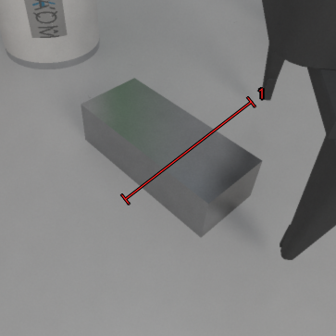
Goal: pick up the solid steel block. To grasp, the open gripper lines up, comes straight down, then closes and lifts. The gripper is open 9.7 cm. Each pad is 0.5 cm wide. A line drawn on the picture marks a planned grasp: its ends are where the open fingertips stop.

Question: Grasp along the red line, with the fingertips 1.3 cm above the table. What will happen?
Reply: It's held firmly, and lifts cleanly.
